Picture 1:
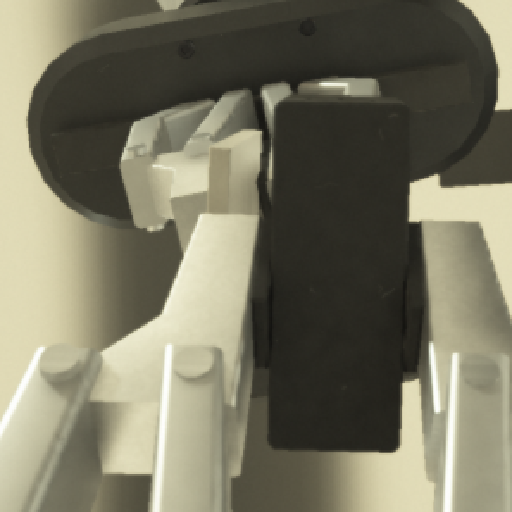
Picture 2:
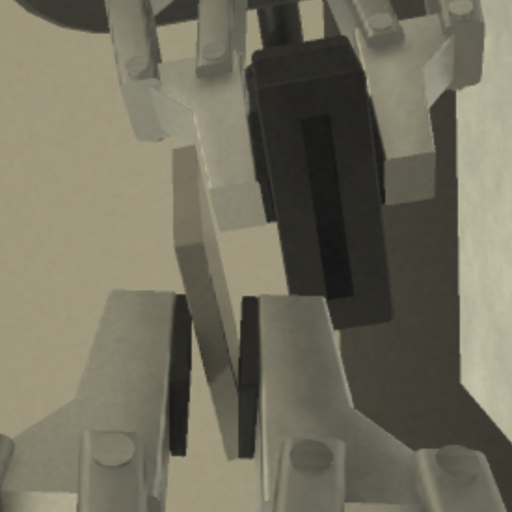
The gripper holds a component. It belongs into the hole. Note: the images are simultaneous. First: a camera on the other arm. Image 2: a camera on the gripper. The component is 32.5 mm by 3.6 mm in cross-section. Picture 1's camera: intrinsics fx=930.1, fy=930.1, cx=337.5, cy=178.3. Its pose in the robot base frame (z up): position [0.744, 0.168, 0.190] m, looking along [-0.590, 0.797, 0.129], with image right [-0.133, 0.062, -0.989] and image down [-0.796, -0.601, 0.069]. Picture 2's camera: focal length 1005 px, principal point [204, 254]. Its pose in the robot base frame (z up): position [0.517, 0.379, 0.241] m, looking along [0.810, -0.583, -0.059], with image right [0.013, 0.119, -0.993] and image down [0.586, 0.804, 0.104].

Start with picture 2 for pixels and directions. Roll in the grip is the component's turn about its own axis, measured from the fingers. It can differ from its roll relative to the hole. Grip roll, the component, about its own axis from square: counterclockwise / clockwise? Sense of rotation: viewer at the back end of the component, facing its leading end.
counterclockwise

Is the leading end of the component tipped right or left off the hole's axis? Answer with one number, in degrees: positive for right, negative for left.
-3

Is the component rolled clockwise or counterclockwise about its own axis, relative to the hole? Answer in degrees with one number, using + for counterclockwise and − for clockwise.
2

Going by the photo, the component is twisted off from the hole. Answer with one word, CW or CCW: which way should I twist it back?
CW

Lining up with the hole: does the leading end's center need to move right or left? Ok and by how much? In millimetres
21 mm right

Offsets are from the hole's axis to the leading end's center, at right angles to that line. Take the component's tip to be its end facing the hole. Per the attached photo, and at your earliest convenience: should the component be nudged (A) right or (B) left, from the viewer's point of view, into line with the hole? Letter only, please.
A

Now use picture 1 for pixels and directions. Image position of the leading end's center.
[215, 244]

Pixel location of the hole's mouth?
[339, 245]

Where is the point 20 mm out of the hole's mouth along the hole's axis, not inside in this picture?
[340, 222]

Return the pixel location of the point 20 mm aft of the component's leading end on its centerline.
[235, 223]

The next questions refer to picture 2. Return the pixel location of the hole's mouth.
[328, 211]

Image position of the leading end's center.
[205, 240]

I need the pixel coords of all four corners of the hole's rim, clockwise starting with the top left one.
[300, 118], [329, 113], [354, 296], [327, 300]

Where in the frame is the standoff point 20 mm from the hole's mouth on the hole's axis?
[341, 262]

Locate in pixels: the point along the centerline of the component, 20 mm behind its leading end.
[210, 297]

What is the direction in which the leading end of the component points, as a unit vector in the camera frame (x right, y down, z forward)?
[-0.04, -0.42, 0.91]

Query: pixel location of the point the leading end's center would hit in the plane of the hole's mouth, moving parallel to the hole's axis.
[206, 217]

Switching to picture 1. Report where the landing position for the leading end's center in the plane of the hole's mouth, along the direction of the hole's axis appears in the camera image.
[207, 256]
